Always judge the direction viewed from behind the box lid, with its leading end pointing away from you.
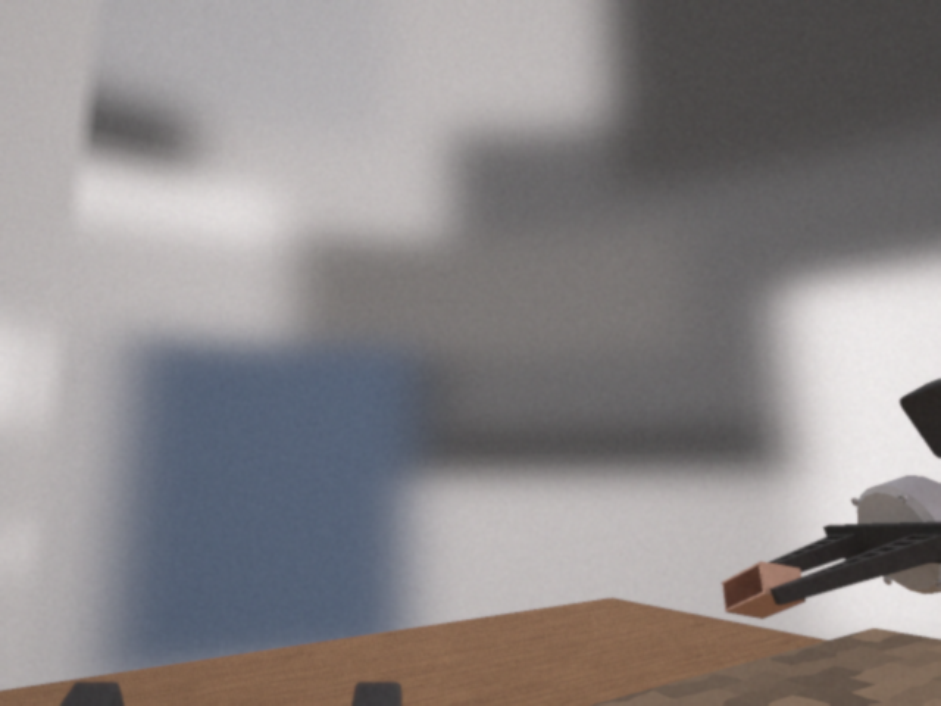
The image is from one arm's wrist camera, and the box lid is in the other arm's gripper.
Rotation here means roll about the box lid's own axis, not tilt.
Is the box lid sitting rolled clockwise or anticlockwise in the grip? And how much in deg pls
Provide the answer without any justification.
19.1 degrees clockwise
